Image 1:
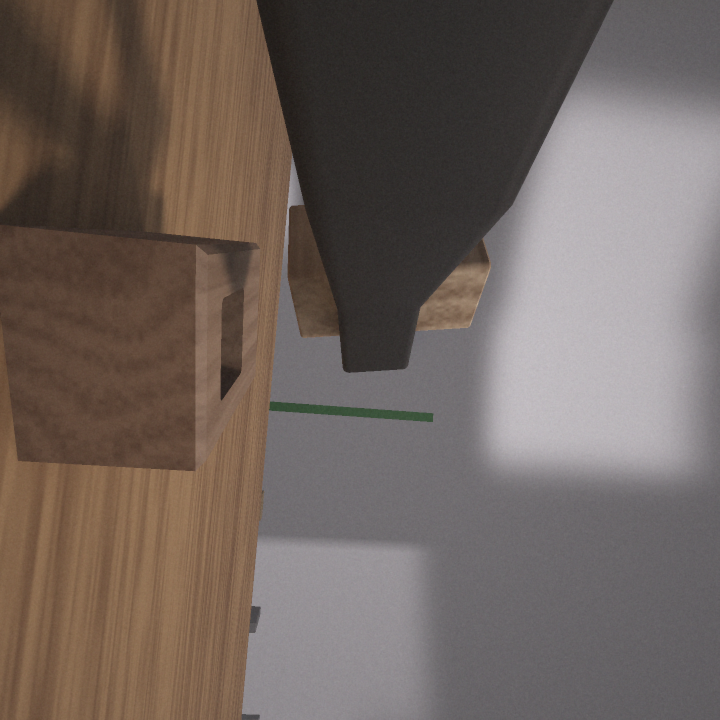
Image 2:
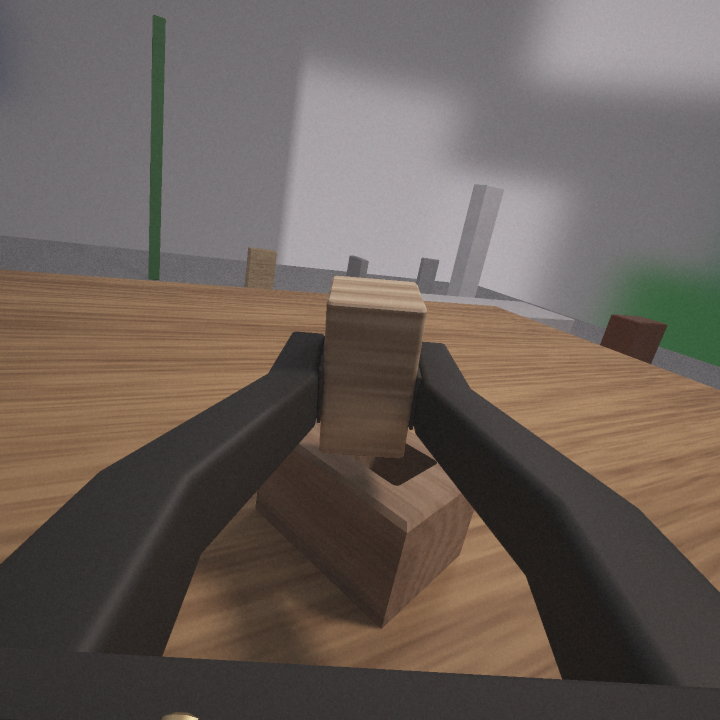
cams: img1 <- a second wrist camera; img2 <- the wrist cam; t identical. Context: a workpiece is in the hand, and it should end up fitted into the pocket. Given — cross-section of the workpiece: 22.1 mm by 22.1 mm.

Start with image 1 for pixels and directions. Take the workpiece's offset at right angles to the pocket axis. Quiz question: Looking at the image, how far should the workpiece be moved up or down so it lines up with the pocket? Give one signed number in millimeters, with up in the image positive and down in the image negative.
-16.7 mm
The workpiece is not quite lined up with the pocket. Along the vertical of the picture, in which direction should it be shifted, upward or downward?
Downward
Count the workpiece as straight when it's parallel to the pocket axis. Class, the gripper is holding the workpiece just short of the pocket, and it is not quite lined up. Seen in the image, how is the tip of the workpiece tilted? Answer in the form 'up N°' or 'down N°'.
down 8.6°
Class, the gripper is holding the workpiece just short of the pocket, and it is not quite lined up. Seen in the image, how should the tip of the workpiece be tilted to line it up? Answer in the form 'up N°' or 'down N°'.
up 8.6°
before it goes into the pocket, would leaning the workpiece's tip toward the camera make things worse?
no
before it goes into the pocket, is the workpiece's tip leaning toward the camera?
no
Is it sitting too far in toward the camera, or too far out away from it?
Too far in toward the camera
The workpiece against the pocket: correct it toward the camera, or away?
away
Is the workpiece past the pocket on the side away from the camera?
No
